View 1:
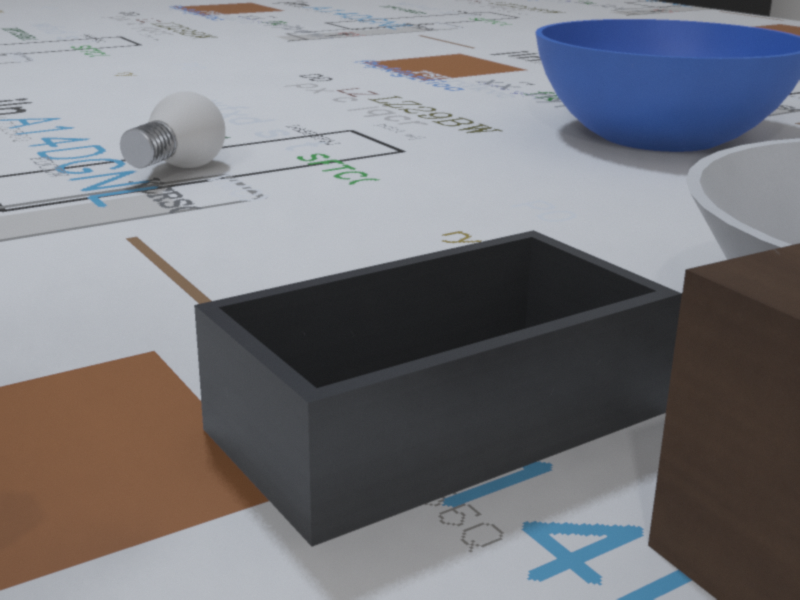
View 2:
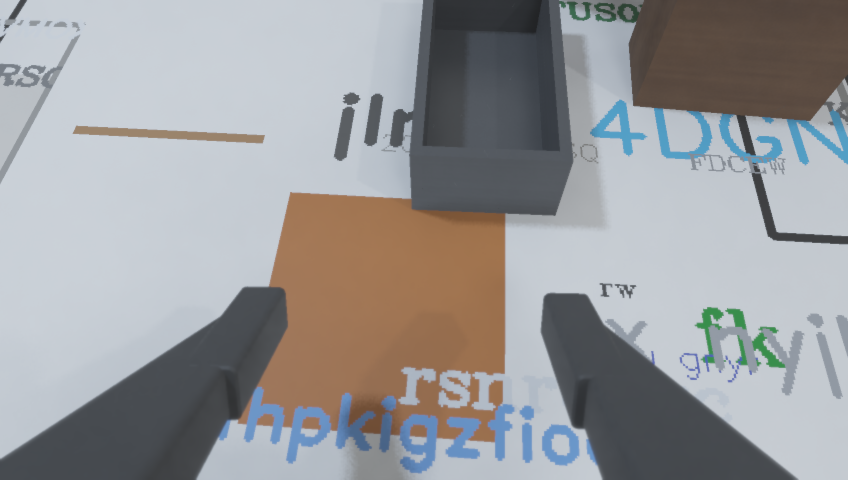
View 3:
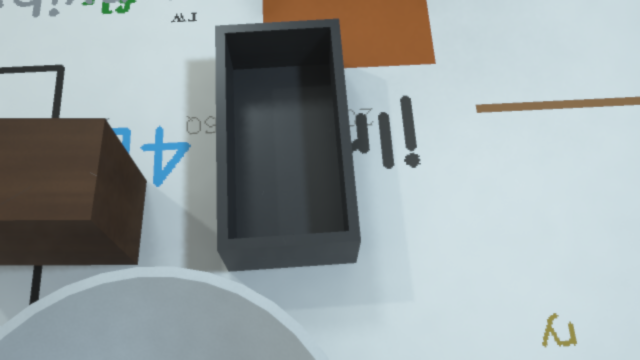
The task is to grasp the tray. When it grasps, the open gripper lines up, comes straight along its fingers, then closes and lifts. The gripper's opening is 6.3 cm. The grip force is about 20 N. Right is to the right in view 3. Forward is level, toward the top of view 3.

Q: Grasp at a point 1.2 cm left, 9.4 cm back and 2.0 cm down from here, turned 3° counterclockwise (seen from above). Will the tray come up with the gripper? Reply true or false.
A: true
